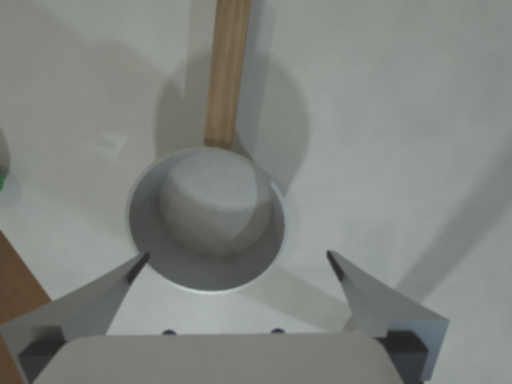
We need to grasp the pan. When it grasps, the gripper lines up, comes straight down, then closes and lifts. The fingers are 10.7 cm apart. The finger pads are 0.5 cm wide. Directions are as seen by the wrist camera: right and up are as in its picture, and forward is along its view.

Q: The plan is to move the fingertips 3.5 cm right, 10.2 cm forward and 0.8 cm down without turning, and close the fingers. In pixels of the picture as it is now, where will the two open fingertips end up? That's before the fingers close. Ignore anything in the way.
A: (227, 236) and (331, 235)

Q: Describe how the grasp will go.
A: It swings in the fingers, since they grip too far from its center of mass.
